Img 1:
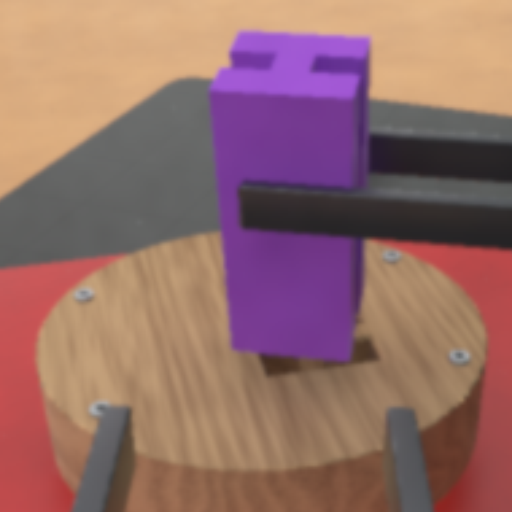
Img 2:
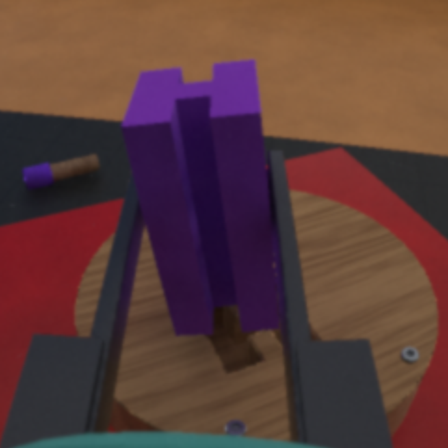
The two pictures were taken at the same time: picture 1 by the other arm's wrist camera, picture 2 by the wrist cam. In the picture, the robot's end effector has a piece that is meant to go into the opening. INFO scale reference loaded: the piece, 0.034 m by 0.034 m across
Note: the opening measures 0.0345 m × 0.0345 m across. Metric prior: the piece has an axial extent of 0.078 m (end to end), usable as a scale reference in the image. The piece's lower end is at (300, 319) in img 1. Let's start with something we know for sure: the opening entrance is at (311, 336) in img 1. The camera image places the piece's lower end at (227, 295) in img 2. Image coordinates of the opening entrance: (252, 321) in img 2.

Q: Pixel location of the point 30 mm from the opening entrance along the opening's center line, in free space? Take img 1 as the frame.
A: (311, 248)

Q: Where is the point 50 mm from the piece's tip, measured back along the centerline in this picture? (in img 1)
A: (295, 167)

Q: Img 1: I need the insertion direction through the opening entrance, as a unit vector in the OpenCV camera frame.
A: [0.01, 0.80, 0.61]

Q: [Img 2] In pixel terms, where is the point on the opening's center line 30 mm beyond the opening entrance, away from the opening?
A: (256, 260)

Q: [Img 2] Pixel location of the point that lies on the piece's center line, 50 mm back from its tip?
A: (207, 177)

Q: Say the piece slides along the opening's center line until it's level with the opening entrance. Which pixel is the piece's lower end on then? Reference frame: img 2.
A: (227, 317)

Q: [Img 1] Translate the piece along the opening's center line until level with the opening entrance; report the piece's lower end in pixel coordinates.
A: (300, 352)

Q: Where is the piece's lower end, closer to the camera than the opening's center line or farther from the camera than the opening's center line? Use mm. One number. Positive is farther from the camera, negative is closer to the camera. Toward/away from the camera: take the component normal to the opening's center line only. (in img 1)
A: -9

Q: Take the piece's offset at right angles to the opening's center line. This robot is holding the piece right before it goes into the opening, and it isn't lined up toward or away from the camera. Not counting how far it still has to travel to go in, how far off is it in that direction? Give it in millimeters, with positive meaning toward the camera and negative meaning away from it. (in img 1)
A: +9 mm

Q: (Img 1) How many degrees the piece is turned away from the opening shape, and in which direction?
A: 23° clockwise

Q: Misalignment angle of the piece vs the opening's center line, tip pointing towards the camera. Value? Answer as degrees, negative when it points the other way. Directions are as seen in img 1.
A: -7

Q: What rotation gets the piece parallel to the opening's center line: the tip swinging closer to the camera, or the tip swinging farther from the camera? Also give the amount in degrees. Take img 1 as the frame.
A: Closer, 7 deg

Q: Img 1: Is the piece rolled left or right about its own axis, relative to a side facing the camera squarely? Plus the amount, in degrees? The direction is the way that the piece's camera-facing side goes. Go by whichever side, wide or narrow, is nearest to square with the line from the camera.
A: Left, 11 deg

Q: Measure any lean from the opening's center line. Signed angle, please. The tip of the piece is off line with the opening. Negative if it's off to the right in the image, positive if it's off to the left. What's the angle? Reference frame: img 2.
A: -7°

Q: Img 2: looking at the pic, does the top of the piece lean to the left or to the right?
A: left
